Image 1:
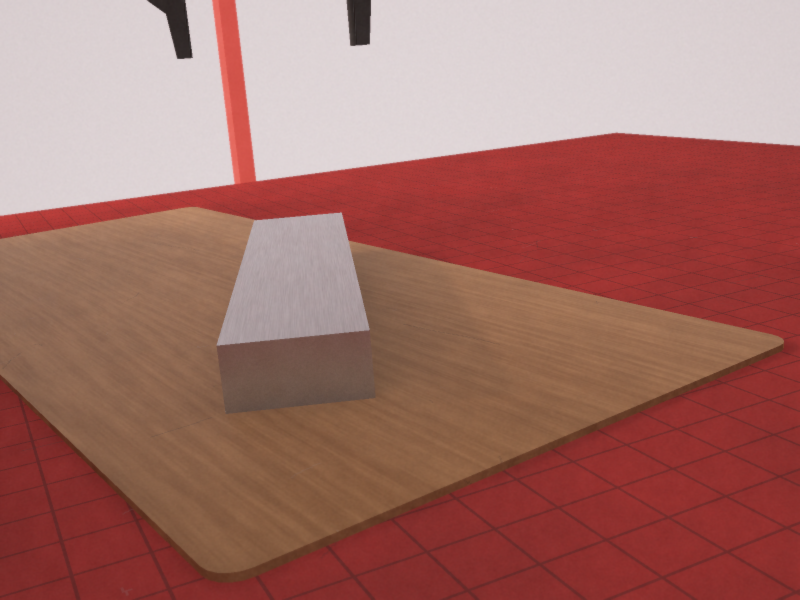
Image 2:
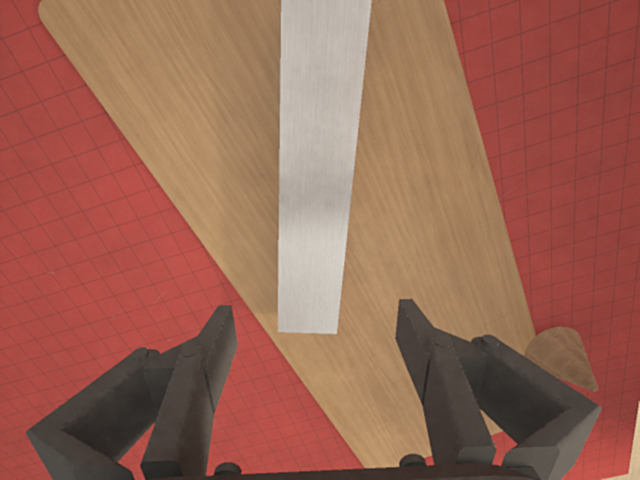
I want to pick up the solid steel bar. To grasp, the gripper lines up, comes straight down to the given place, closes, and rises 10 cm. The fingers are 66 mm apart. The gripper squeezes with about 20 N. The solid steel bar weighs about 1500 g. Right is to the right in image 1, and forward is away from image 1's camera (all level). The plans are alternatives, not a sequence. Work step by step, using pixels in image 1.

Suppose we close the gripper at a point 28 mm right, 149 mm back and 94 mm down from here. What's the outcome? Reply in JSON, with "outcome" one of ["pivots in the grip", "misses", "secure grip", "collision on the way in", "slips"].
Open fingertips: (219, 408) and (453, 376)
Their height above the table: 9 mm
Way in: clear.
Between the pads: nothing. They close 4 mm to the side of it.
Answer: {"outcome": "misses"}

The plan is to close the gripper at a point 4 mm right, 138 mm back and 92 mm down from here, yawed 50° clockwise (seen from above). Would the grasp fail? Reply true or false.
Open fingertips: (190, 361) and (342, 400)
Their height above the table: 10 mm
Way in: clear.
The fingers overlap it by 11 mm from their tips.
They meet a corner or a slope.
That's too steep for friction to hold.
Answer: true
